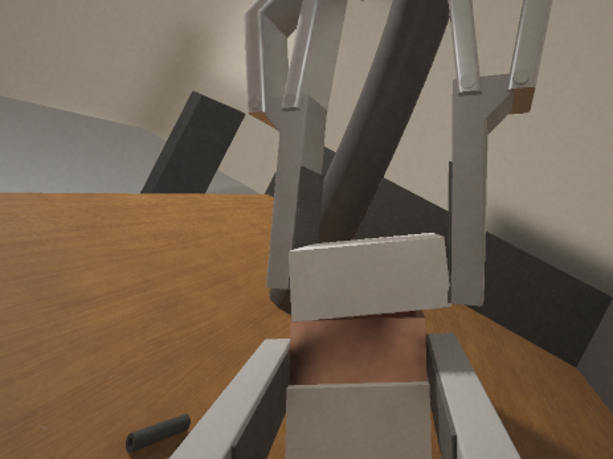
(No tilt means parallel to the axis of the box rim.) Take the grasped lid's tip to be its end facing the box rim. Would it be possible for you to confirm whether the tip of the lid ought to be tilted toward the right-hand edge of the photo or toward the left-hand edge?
It ought to be tilted toward the left-hand edge.
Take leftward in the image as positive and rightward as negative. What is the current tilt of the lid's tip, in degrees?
-4.1°
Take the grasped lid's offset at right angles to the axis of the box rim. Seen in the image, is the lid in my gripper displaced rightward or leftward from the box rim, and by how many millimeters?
Rightward, 4.3 mm
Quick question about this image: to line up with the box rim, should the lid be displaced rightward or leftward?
It should be displaced leftward.
